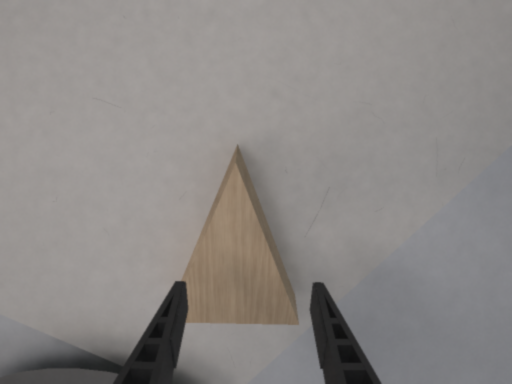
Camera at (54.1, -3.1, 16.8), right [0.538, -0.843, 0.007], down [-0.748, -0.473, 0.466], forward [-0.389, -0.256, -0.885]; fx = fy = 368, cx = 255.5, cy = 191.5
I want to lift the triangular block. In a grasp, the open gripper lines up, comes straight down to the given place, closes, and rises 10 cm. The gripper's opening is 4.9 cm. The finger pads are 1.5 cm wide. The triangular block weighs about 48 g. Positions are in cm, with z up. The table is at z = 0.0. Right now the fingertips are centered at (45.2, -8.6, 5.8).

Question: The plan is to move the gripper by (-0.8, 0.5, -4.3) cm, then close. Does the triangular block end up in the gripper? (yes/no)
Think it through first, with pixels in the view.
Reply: Open fingertips: (185, 240) and (282, 241)
Their height above the table: 1.6 cm
Way in: clear.
The fingers overlap it by 0.8 cm from their tips.
Width at the pads: 3.9 cm
Once gripped, the pads press on it about 20° from head-on.
Weight: about 48 g
Center of mass: (235, 263), 1.7 cm horizontally from the middle of where it's gripped
The pads can hold that.
Answer: yes

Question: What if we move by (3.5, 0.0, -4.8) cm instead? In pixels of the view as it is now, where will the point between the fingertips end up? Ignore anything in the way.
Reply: (288, 177)
